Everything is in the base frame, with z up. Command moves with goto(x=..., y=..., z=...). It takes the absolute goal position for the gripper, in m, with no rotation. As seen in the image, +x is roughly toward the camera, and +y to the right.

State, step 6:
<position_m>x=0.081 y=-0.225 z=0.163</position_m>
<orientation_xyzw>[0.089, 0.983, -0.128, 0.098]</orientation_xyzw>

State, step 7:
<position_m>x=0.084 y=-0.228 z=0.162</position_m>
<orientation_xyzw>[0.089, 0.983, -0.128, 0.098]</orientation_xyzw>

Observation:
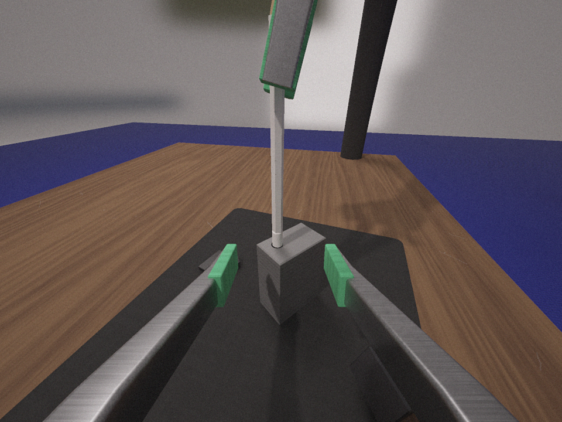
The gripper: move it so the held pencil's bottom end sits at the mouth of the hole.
goto(x=0.083, y=-0.228, z=0.162)
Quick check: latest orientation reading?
[0.089, 0.983, -0.128, 0.098]
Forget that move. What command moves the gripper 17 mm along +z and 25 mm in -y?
goto(x=0.084, y=-0.253, z=0.179)
